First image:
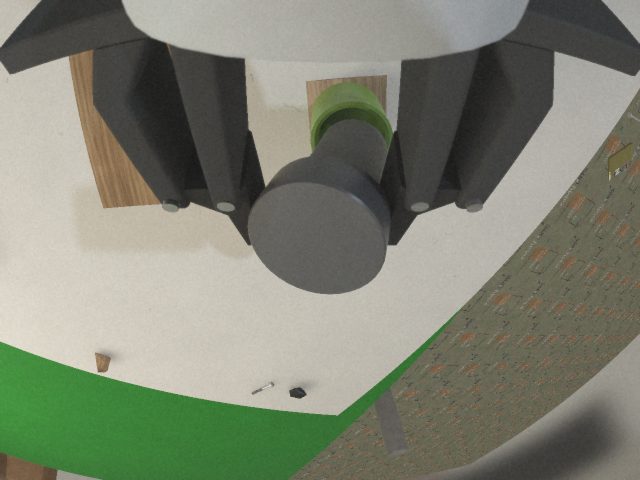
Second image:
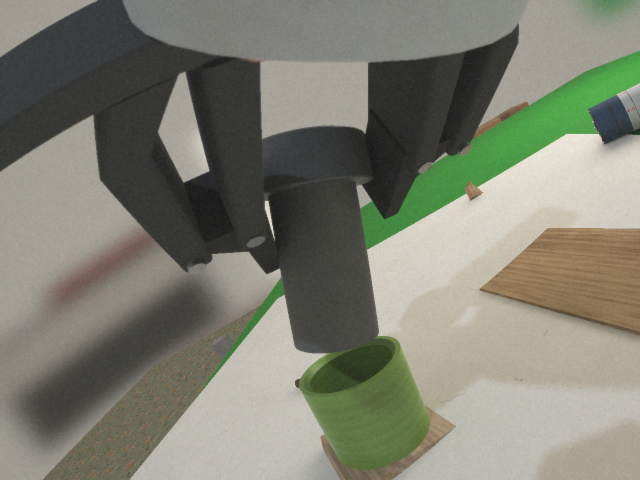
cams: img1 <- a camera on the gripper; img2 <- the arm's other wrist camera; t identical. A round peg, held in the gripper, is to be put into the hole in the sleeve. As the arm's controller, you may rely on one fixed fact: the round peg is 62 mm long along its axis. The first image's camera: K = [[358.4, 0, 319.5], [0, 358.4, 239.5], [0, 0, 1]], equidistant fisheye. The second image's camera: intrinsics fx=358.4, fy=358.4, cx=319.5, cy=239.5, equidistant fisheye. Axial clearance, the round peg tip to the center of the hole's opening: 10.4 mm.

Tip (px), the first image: (353, 150)
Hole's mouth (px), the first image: (352, 140)
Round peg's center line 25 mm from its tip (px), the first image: (341, 179)
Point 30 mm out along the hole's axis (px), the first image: (358, 174)
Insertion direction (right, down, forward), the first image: [0.00, -0.64, 0.77]
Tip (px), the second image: (336, 337)
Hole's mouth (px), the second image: (348, 364)
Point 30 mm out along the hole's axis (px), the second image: (311, 282)
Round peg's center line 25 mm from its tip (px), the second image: (323, 260)
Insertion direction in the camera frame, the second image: [0.40, 0.91, 0.07]
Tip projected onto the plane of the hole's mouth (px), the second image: (349, 363)
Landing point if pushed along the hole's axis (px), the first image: (351, 140)
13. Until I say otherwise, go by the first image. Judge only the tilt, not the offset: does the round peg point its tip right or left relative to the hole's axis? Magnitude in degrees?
Right, 14 degrees
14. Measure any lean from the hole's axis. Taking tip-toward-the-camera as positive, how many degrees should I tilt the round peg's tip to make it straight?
4 degrees
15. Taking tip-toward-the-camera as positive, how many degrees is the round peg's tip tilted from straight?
-4 degrees
